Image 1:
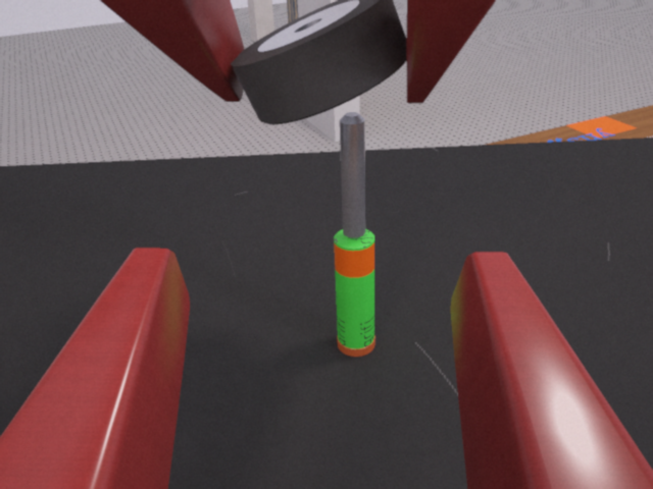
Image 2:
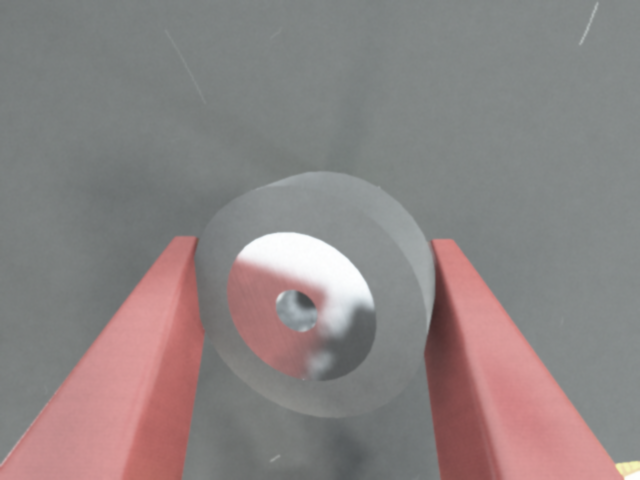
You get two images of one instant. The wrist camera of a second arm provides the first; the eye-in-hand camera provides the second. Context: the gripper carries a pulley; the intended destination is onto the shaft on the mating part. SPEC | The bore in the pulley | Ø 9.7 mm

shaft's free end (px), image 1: (351, 114)
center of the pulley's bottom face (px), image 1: (333, 84)
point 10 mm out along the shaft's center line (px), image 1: (351, 84)
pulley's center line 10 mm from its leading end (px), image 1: (320, 55)
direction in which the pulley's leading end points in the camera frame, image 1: [0.40, 0.80, 0.45]
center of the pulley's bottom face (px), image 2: (328, 274)
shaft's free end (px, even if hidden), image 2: (347, 260)
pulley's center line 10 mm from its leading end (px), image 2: (313, 291)
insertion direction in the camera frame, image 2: [0.00, -0.29, 0.96]
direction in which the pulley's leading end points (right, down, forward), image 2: [0.36, -0.29, 0.88]
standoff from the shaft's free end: 10.0 mm
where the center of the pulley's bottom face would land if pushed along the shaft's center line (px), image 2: (327, 260)
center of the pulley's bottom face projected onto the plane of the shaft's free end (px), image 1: (334, 114)
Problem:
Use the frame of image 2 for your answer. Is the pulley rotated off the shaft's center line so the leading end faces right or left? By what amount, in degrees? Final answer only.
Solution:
21° right
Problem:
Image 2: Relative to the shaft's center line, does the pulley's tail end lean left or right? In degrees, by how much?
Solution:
21° left
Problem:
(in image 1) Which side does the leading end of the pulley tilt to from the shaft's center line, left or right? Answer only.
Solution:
right
